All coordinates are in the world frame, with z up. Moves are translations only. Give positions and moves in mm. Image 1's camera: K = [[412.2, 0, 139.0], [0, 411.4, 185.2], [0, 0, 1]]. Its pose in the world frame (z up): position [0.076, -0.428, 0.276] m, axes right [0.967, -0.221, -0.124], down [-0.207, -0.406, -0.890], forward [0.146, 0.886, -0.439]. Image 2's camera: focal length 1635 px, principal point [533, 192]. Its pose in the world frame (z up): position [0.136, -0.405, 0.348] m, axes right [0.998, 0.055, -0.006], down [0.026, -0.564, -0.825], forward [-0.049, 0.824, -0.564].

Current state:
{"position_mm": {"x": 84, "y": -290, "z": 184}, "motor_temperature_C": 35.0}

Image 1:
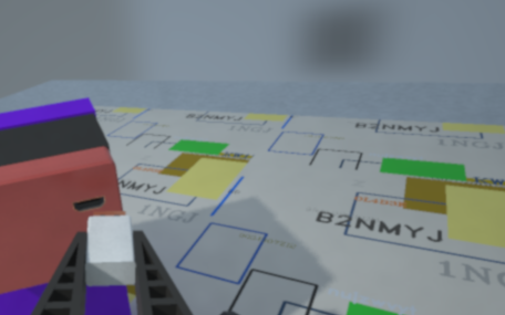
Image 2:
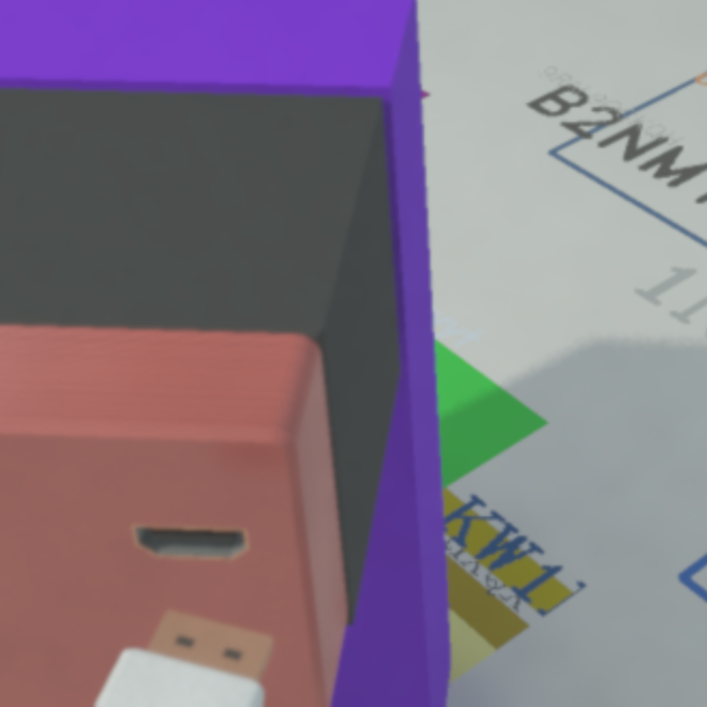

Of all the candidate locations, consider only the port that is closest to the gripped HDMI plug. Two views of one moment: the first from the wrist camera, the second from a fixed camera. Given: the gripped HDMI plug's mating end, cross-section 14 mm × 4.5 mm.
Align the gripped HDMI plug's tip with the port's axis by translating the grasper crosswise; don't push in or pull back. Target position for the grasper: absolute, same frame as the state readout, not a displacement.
{"x": 77, "y": -290, "z": 183}
